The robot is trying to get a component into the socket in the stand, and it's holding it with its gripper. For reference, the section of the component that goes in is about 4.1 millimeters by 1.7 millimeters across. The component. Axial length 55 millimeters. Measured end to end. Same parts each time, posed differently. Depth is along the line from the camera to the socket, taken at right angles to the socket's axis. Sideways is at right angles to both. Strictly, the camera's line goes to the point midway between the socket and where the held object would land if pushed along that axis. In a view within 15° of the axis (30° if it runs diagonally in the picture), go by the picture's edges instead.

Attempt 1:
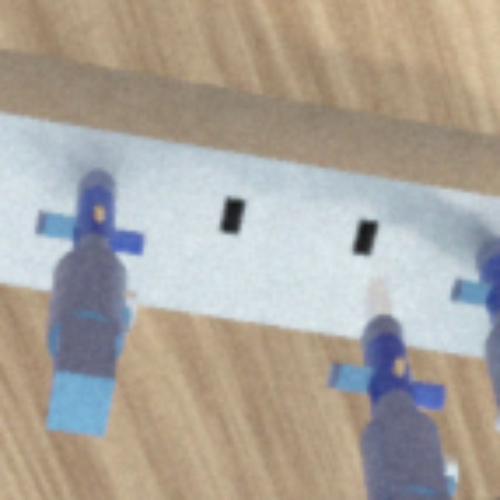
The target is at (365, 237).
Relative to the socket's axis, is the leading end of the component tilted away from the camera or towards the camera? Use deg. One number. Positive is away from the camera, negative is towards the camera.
0
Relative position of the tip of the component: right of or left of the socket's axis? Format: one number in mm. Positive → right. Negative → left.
-0.1
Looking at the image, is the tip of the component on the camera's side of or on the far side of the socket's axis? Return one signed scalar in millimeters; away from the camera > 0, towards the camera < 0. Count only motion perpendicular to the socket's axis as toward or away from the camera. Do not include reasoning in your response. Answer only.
0.0
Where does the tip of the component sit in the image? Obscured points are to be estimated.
(373, 291)
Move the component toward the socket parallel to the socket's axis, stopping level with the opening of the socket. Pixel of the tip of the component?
(364, 237)

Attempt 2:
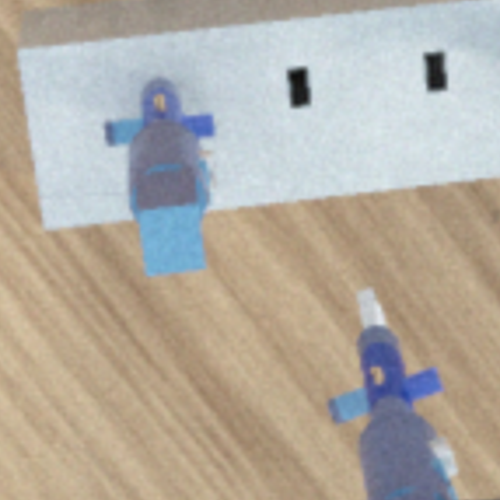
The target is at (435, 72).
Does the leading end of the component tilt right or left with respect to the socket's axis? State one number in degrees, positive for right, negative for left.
+3
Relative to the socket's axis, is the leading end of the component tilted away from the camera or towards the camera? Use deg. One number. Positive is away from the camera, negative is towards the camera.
-4
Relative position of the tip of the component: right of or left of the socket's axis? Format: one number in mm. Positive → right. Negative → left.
-16.9
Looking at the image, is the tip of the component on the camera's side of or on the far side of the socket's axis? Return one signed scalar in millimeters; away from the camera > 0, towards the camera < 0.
+18.0
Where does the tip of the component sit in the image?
(370, 304)
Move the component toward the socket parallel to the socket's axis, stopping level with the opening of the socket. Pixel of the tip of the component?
(356, 259)

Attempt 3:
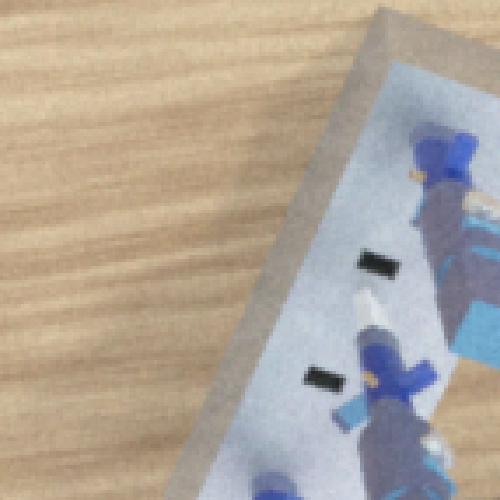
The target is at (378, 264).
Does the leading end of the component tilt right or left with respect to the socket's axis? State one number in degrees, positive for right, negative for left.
0
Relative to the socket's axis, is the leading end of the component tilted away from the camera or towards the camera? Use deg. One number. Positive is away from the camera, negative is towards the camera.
0
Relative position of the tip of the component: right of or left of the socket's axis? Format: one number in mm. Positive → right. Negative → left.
-1.8
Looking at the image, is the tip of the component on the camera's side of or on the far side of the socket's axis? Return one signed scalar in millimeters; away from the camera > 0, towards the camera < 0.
+3.5
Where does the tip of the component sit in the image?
(369, 304)
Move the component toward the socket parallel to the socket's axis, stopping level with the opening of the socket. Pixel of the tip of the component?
(368, 295)

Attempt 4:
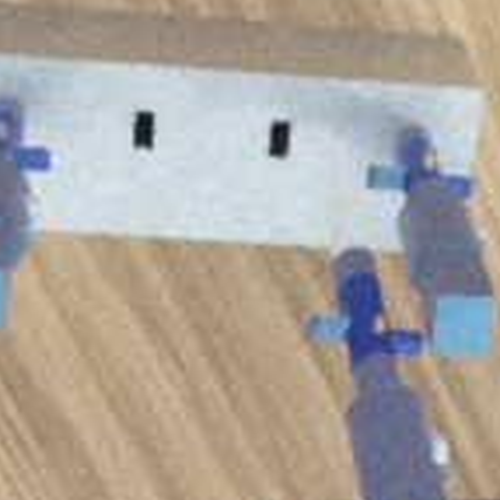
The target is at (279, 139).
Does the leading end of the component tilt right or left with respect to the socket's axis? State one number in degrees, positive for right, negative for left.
-2
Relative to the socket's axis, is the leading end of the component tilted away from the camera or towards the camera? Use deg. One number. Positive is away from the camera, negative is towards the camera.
-19
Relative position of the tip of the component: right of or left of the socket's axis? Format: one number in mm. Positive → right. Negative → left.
+5.3
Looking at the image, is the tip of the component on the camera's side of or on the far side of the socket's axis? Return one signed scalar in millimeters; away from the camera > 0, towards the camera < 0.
-0.7
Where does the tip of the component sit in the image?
(336, 199)
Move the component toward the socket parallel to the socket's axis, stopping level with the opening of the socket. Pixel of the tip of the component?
(323, 126)

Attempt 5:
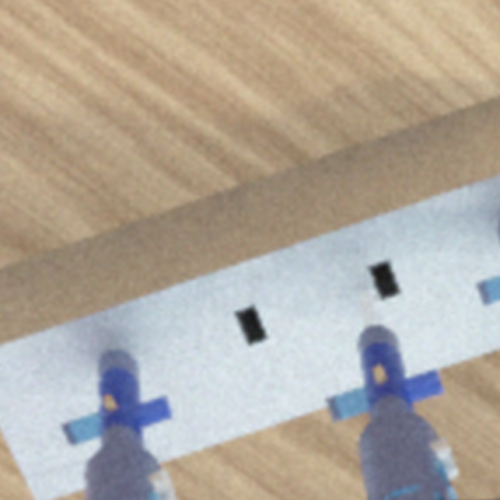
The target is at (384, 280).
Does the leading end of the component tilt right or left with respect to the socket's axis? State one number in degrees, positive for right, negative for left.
+1
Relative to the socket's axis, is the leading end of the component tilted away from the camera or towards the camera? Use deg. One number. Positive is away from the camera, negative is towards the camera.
+4
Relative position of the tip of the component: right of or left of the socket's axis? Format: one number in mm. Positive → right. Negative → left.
-2.3
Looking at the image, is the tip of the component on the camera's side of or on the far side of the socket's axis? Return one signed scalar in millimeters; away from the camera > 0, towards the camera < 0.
+2.4
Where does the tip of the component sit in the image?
(370, 304)
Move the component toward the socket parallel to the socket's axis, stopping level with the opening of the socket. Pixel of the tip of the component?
(369, 302)

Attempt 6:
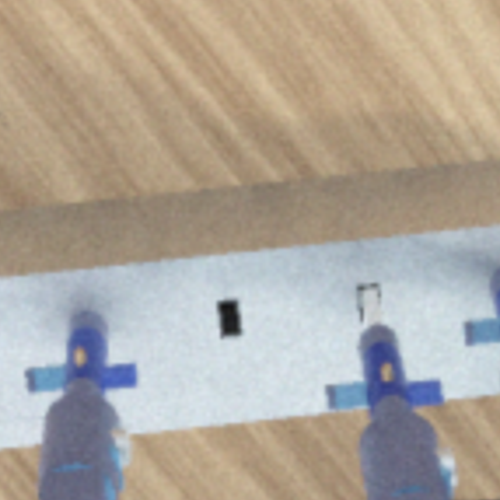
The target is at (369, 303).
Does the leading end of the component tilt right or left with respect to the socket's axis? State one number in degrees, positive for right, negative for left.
0
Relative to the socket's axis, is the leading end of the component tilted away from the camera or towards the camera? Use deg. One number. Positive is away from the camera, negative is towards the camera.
0
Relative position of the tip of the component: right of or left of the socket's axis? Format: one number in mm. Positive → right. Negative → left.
0.0
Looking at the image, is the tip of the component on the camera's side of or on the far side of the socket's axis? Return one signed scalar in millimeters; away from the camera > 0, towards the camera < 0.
0.0
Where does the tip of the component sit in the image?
(370, 304)
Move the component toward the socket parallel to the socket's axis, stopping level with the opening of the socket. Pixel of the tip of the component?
(369, 303)

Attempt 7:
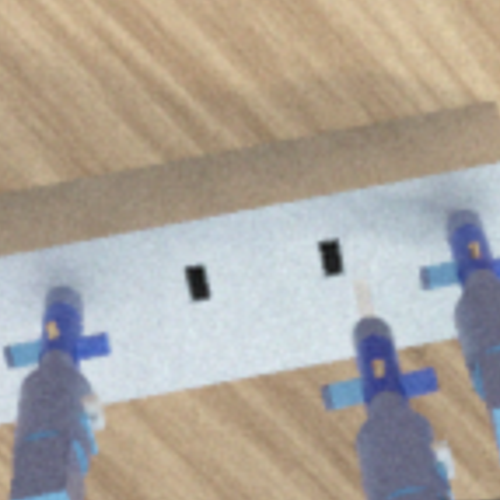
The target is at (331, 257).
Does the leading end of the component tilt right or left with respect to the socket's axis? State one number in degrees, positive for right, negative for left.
-1
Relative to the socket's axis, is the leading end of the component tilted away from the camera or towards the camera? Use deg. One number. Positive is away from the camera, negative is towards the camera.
-2
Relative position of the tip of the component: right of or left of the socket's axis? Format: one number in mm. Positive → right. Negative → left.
+2.8
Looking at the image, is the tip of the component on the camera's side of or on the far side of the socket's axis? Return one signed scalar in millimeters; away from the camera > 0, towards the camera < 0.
-0.1
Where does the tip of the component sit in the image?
(362, 293)
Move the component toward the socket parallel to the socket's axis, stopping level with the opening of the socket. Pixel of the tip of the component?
(354, 252)

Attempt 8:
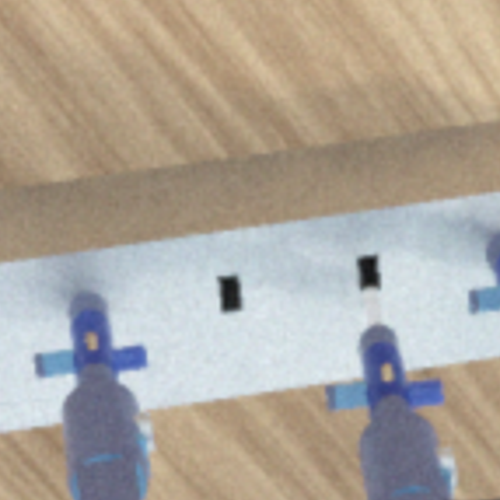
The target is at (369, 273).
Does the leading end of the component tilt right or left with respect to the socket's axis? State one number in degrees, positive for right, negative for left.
+4
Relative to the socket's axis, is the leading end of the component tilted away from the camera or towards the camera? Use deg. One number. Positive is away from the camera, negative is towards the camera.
+4
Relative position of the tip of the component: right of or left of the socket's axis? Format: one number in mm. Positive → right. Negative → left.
-1.1
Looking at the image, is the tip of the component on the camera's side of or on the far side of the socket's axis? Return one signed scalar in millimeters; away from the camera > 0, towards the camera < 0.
+2.1
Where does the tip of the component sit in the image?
(370, 304)
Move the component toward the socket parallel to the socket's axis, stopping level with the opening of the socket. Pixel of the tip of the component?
(365, 291)
